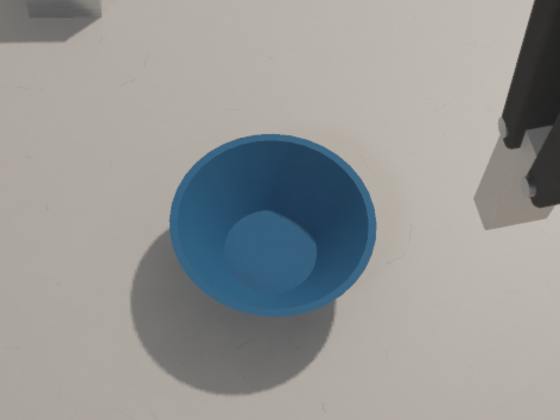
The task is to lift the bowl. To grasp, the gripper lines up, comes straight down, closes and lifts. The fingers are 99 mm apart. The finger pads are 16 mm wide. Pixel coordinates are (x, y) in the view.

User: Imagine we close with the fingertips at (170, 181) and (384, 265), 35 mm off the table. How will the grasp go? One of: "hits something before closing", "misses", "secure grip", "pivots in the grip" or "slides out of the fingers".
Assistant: misses
